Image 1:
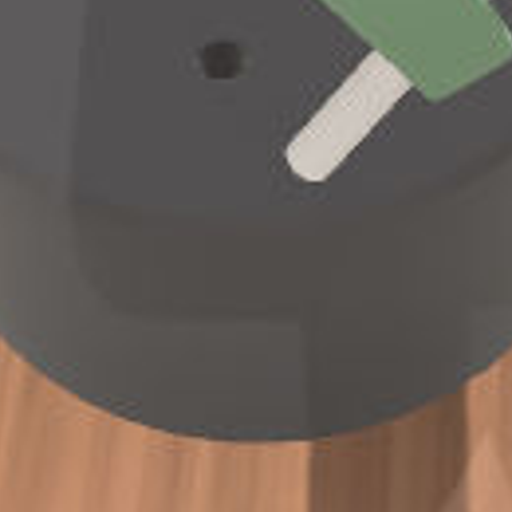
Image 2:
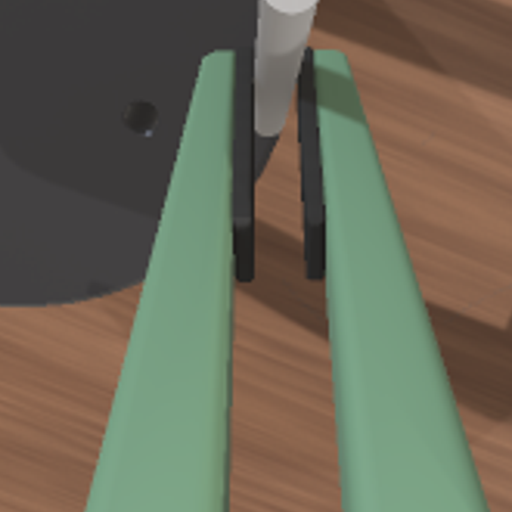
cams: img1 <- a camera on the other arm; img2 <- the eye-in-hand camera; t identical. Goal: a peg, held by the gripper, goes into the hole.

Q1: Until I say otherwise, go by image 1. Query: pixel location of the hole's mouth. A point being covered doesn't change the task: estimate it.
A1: (221, 59)
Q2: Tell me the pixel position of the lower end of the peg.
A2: (307, 161)
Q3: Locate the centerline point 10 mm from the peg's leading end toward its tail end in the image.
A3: (368, 93)
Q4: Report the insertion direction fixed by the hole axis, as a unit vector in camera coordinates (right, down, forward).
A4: [-0.01, 0.64, 0.77]
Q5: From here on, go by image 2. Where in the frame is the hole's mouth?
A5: (141, 118)
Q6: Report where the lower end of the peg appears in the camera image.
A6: (267, 119)
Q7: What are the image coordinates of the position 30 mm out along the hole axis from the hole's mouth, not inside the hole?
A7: (99, 238)
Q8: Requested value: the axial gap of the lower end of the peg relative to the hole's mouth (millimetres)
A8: 6.4 mm
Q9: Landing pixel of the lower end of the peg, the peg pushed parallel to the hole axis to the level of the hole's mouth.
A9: (267, 99)
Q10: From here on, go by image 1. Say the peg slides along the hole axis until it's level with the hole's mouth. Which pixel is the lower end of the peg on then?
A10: (308, 198)
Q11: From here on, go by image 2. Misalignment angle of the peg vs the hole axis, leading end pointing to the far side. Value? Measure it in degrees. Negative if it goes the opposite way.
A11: 34
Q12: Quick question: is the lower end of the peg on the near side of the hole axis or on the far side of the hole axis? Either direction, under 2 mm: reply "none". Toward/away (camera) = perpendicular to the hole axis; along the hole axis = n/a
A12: near side
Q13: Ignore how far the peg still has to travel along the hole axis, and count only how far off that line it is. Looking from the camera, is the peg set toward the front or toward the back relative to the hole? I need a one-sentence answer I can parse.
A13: It is set toward the front.
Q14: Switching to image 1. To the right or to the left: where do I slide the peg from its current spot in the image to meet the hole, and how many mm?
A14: To the left, 7.2 mm
